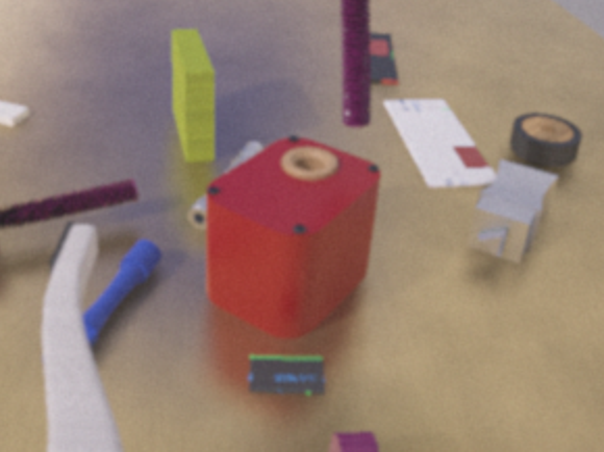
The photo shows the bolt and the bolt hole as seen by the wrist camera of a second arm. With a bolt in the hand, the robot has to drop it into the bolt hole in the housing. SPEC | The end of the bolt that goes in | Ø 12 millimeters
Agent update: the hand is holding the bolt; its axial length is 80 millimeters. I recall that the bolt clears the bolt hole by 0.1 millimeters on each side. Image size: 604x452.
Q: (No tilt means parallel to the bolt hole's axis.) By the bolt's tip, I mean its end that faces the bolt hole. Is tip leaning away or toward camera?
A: toward
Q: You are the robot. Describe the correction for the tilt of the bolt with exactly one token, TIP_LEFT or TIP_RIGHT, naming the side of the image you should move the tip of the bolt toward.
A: TIP_LEFT
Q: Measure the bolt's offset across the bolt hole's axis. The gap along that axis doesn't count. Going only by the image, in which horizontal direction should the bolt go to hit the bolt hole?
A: Leftward
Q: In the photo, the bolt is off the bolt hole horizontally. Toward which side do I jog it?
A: The left side
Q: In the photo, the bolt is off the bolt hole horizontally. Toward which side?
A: The right side
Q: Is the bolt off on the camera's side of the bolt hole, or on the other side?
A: the other side
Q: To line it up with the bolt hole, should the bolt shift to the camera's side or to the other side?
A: the camera's side
